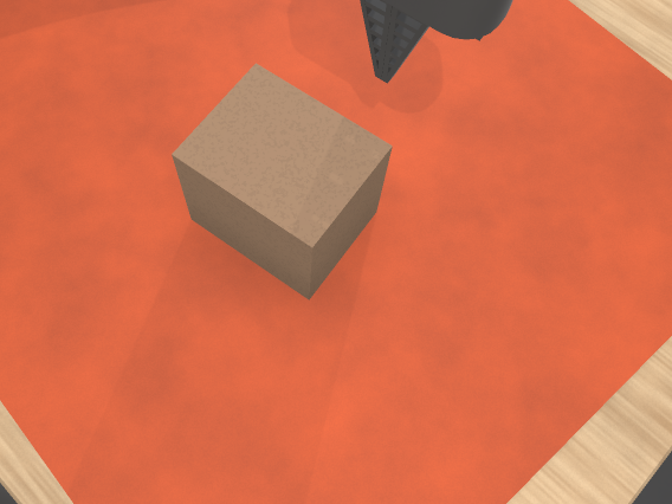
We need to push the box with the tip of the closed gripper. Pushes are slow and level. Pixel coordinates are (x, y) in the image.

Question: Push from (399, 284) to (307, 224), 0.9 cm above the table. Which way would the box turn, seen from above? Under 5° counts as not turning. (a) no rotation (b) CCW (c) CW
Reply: a
